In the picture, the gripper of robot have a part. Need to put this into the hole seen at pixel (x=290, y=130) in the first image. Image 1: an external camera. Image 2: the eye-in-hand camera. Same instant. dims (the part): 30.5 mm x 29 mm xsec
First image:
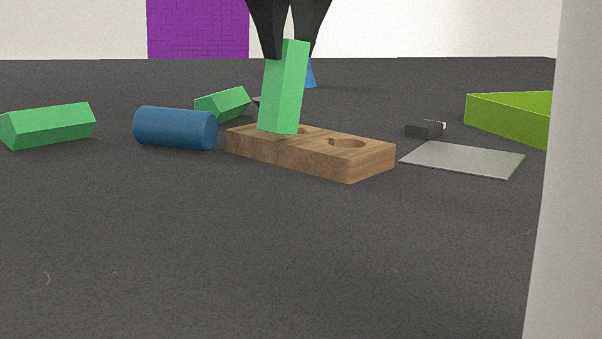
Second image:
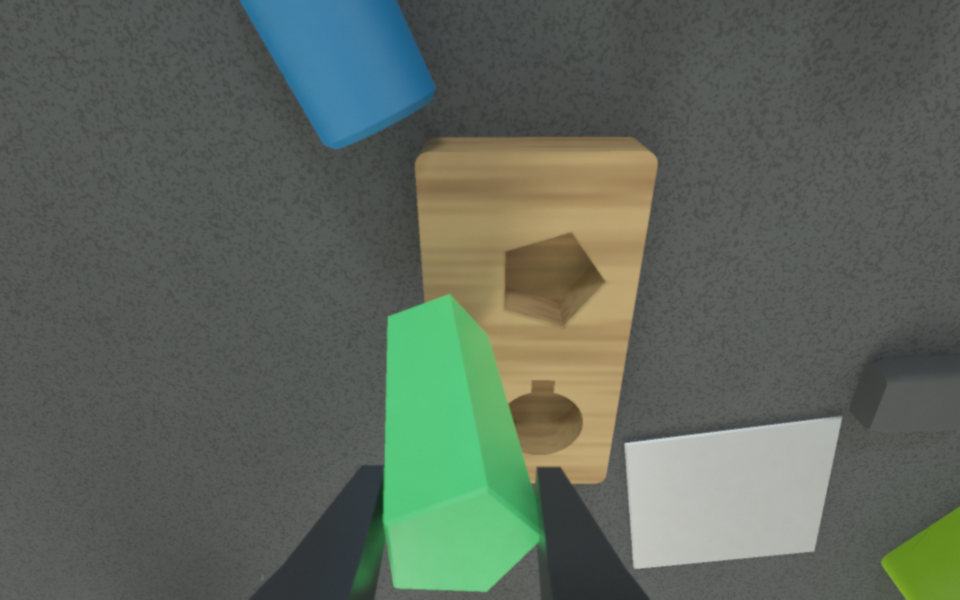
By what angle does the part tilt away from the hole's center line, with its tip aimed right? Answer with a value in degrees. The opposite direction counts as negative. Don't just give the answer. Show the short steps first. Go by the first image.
Tip at [277, 131]
50 mm back along its center line: [286, 65]
If it were straight, that would be at [278, 64]
The difference has a component of 7.6 px right
At about 1.36 px/mm, that's 7.6 / 1.36 = 5.6 mm
Its rear end leans asin(5.6 / 50) = 6° that way, so its tip points left
Answer: -6
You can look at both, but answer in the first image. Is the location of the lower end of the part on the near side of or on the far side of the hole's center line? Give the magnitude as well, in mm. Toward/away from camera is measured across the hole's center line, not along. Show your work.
The first image: tip at [277, 131], hole at [290, 130]
The second image: tip at [434, 338], hole at [550, 282]
Let g be the gap along the axis, d the offset away from the first image's camera, and s the offset to the right in the first image
s ≈ -10.2 mm
In the first image it looks -1.4 mm out along the axis: 0.97 g + 0.22 d = -1.4
In the second image it looks -37.0 mm across the axis (right is positive): 0.9 d + 0.43 s = -37.0
Solving: g = 6.8 mm, d = -36.2 mm
Answer: Near side, 36.2 mm
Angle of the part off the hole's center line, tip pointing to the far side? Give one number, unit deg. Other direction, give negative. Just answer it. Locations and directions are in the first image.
-7
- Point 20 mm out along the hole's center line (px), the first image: [291, 106]
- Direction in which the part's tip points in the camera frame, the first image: [-0.15, 0.98, 0.16]
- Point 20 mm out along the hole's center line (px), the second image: [558, 318]
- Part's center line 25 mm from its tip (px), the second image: [441, 393]
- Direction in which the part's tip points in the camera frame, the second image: [-0.15, -0.49, 0.86]
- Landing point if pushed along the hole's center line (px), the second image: [437, 326]
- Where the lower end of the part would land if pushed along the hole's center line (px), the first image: [276, 140]
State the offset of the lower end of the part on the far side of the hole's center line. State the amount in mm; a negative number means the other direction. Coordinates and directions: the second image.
15.2
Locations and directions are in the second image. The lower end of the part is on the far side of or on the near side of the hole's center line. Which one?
Far side
